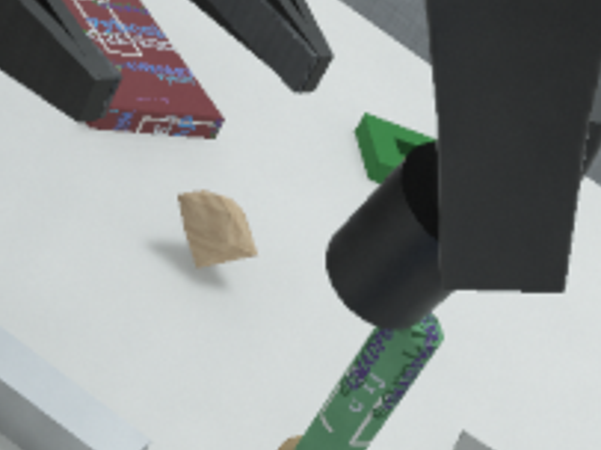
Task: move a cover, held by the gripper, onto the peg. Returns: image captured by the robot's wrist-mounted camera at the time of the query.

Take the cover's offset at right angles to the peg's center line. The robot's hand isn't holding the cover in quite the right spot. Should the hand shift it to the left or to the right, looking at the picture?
It should shift it to the right.
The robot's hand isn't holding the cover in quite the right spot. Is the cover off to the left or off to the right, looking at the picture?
It's off to the left.
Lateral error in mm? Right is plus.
-8.1 mm
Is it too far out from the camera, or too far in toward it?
Too far in toward the camera, 3.3 mm.
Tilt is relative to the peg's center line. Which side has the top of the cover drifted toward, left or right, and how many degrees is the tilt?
Right, 9°
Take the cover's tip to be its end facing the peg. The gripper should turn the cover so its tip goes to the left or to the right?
So the tip goes to the right.
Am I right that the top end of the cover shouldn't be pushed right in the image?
Yes
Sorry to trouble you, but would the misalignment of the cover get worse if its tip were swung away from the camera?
Yes
